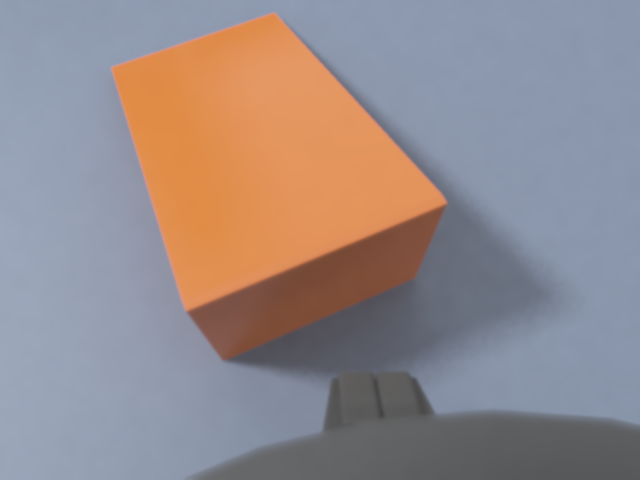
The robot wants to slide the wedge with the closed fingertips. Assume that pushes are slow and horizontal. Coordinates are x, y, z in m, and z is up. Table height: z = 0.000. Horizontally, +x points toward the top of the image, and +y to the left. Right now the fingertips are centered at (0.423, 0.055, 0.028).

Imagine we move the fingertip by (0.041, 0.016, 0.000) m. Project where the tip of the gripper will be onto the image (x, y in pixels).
(295, 208)

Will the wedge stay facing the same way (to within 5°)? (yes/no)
yes
